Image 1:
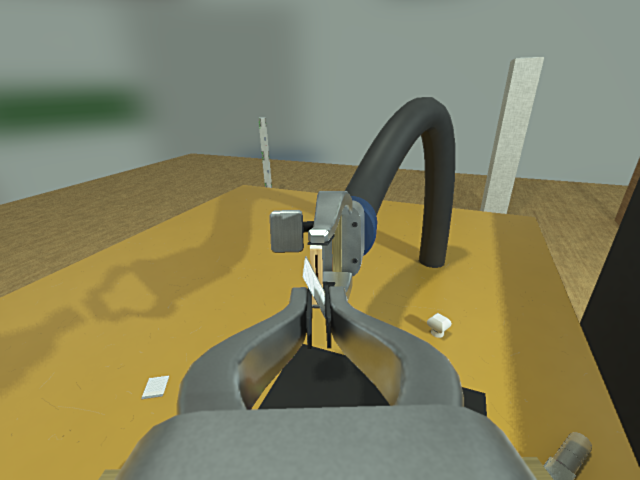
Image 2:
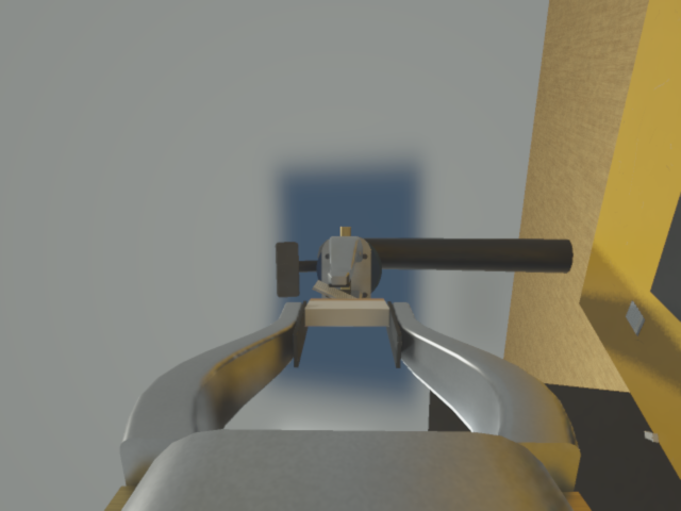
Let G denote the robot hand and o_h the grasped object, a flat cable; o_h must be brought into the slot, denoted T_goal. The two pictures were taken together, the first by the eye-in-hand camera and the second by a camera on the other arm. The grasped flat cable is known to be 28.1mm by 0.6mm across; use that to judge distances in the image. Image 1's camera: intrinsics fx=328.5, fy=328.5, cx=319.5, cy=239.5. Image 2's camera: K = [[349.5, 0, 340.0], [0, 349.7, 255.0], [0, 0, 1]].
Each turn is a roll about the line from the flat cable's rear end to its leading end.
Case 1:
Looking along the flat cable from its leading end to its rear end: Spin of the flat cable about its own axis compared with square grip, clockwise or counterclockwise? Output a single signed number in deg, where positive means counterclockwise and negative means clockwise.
-25
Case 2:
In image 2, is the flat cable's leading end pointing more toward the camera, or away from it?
Toward
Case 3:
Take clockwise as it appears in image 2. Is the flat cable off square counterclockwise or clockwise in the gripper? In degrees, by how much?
25° clockwise
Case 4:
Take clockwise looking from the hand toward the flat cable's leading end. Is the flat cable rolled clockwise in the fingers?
No
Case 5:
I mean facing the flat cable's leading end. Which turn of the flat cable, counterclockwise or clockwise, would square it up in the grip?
Counterclockwise
